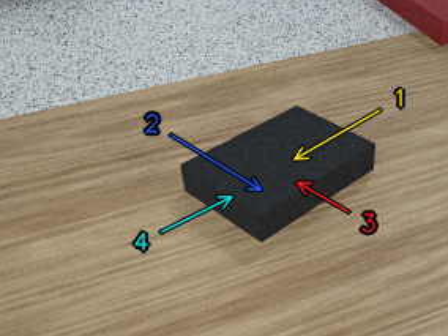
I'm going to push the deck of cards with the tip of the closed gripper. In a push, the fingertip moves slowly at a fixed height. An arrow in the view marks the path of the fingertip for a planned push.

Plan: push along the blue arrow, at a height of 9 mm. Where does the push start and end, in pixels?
From (170, 134) to (260, 189)

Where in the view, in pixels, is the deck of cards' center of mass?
(280, 167)

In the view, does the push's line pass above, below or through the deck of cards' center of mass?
Below it

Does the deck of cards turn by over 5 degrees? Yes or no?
Yes
